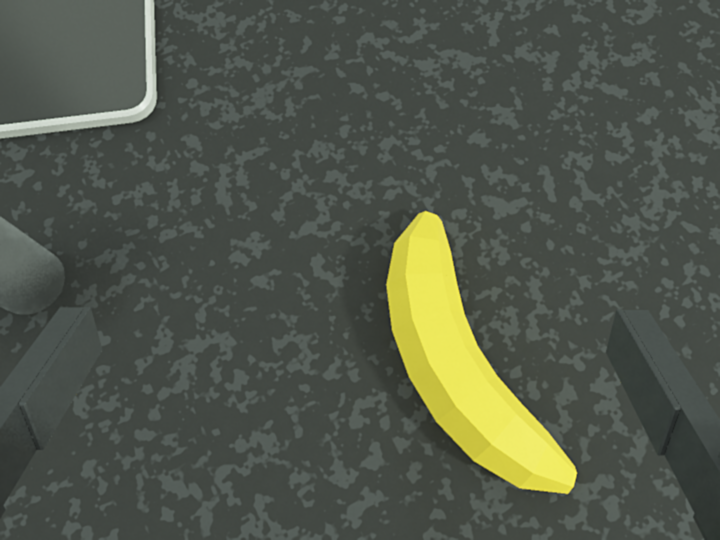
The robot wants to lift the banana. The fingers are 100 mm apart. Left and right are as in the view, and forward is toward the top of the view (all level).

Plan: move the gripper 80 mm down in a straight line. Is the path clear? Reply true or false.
true
